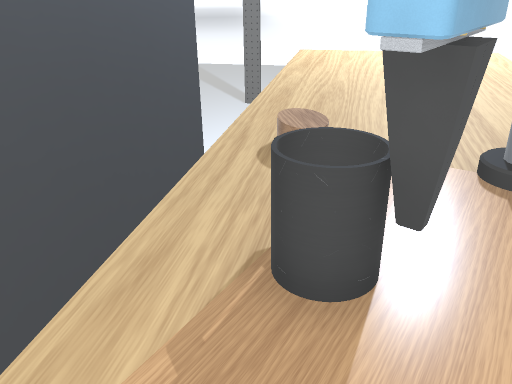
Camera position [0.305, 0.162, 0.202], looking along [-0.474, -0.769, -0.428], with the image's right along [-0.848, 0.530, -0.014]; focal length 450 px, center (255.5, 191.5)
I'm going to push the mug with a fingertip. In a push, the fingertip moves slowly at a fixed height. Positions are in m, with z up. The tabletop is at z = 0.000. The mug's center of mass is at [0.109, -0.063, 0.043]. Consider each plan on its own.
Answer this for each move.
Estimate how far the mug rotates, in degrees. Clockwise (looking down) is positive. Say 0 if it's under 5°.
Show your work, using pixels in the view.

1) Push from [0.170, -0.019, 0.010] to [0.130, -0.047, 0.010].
Center of mass: [322, 215]
Path: [289, 313] to [311, 271]
Looking along the push, its line passes 0.001 m right of the center of mass.
That leaves almost no lever to turn it.
Answer: 0

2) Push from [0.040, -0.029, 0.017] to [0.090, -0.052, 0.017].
Center of mass: [322, 215]
Path: [416, 238] to [348, 244]
Looking along the push, its line passes 0.002 m left of the center of mass.
That leaves almost no lever to turn it.
Answer: 0

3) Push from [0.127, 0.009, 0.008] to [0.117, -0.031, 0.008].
Center of mass: [322, 215]
Path: [370, 316] to [340, 279]
The line of the push goes through the center of mass.
That leaves almost no lever to turn it.
Answer: 0
